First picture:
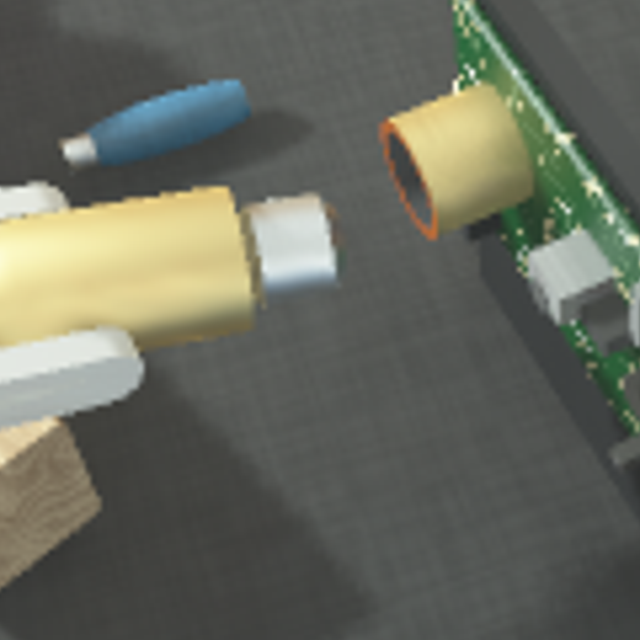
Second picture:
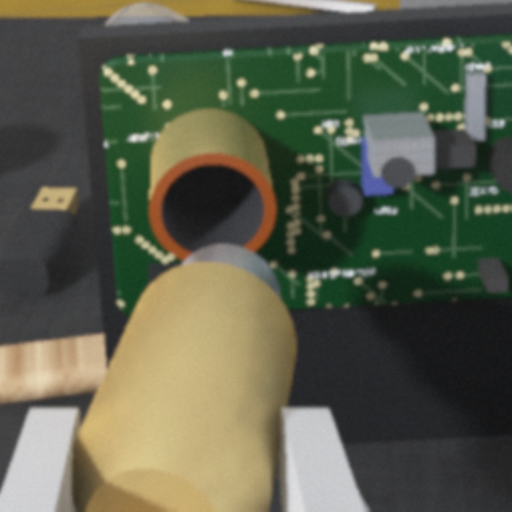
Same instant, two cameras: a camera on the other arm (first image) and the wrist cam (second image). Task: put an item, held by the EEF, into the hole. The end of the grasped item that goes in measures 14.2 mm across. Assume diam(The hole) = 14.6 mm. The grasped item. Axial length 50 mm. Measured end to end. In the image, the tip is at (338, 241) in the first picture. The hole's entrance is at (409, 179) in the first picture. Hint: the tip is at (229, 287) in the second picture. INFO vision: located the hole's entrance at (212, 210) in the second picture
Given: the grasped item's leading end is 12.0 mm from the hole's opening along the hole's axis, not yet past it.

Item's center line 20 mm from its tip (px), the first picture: (194, 265)
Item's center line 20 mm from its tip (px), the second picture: (205, 365)
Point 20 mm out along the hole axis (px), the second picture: (218, 289)
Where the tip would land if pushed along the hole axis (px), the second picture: (224, 240)
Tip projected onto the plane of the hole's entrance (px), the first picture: (416, 209)
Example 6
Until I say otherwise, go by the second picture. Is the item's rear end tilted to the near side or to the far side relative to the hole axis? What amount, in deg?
7.0 degrees to the near side
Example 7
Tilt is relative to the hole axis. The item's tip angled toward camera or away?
away
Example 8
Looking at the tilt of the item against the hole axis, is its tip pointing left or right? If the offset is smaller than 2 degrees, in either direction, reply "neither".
Right
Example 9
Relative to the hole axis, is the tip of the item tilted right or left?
Right
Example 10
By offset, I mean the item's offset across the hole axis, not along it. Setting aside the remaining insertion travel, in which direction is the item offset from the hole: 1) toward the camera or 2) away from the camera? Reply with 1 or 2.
2
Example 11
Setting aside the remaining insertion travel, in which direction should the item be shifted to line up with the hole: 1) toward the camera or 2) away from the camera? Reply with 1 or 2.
1
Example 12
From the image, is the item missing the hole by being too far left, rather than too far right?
No
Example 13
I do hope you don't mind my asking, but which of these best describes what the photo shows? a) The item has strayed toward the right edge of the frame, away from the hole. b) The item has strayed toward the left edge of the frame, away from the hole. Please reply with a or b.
a
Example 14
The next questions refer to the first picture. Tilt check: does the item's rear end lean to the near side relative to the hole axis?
No
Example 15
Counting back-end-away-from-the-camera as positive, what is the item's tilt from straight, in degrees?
1.5 degrees
